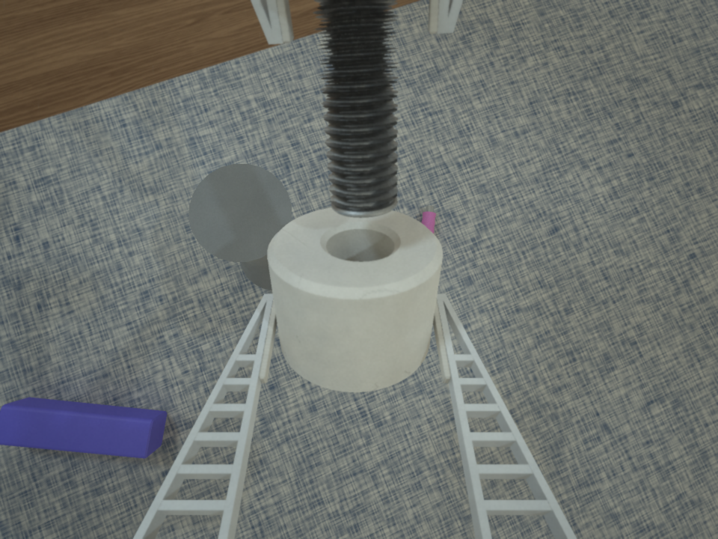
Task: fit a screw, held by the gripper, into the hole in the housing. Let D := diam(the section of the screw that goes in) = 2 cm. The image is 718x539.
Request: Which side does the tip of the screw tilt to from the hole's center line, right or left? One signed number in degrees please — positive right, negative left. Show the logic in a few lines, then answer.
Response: Tip at (364, 205)
30 mm back along its center line: (359, 93)
If it were straight, that would be at (365, 94)
The difference has a component of 6.5 px left
At about 3.99 px/mm, that's 6.5 / 3.99 = 1.6 mm
Its rear end leans asin(1.6 / 30) = 3° that way, so its tip points right
=> 3
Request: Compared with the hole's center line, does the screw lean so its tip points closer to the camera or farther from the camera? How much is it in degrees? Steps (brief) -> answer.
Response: If it were straight, the screw would be seen about 66° from end-on
It's seen about 69° from end-on
Its rear end leans 69 - 66 = 3° farther from the camera, so its tip points closer to the camera
=> 3° closer
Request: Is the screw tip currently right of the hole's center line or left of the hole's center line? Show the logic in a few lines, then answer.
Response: Tip at (364, 205), hole at (360, 240)
Gap along the axis ≈ 12.1 mm
Pushed straight in, it lands at (363, 241)
Its miss has a component of 3.4 px right
Scale that way ≈ 3.22 px/mm
Offset = 3.4 / 3.22 = 1.1 mm
=> right
